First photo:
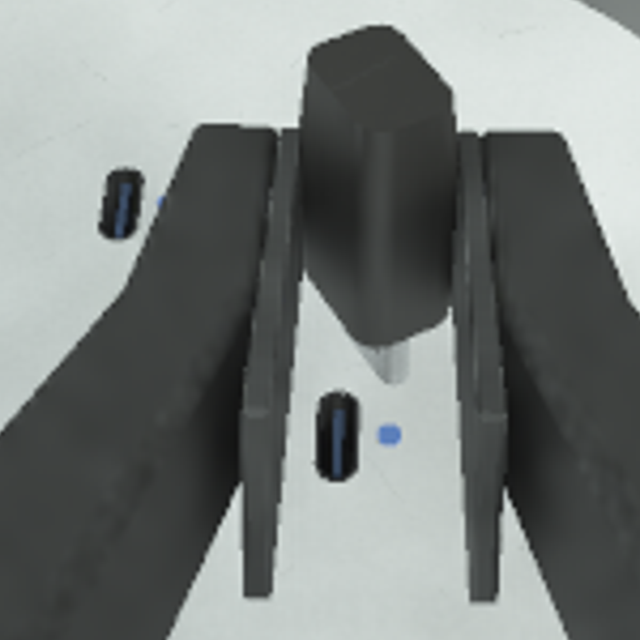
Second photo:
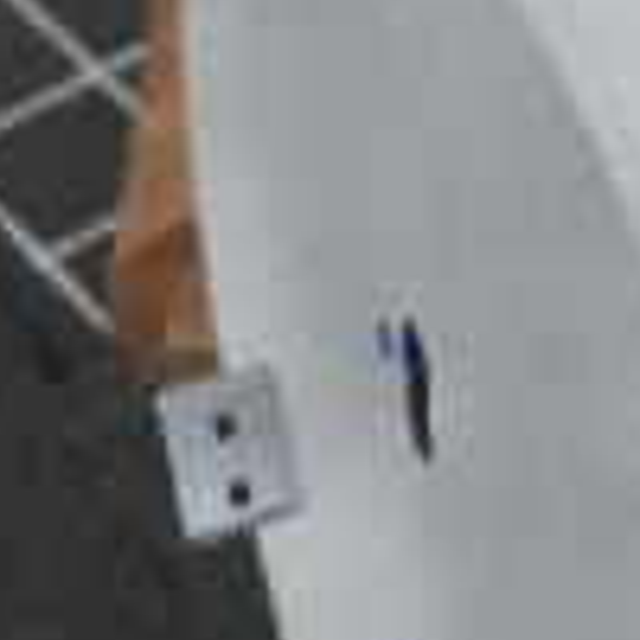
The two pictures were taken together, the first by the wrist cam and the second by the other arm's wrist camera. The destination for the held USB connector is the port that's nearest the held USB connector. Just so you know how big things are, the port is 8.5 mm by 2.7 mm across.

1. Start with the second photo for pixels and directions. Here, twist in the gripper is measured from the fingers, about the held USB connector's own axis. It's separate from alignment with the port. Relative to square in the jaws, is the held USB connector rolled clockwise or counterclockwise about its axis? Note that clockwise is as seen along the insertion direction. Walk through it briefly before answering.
Across its tip, its midline runs from (269, 362) to (301, 511)
Square in the fingers, that would run from (281, 381) to (289, 491)
So it's rolled about 31° counterclockwise
=> counterclockwise
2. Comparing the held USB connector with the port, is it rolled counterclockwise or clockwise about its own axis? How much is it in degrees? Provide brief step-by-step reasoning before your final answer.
Across its tip, its midline runs from (269, 362) to (301, 511)
Matched to the port, that would run from (281, 381) to (289, 491)
So it's rolled about 31° counterclockwise
=> counterclockwise, 31°
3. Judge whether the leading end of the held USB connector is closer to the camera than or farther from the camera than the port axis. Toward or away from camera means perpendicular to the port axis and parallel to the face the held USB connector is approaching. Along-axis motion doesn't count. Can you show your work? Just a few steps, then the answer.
The second photo: tip at (285, 436), port at (417, 391)
The first photo: tip at (374, 350), port at (337, 435)
Let g be the gap along the axis, d the offset away from the second photo's camera, and s the offset downward in the second photo
s ≈ 0.3 mm
In the second photo it looks 7.4 mm out along the axis: 0.97 g + 0.23 d = 7.4
In the first photo it looks 3.0 mm across the axis (right is positive): 0.7 d - 0.72 s = 3.0
Solving: g = 6.5 mm, d = 4.6 mm
=> farther
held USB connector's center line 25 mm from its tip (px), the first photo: (379, 118)
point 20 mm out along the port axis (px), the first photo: (337, 265)
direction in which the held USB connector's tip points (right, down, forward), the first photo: [-0.01, 0.69, 0.72]
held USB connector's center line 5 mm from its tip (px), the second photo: (195, 463)
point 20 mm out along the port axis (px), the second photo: (51, 500)
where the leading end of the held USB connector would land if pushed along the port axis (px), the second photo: (400, 402)
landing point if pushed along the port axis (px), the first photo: (373, 402)
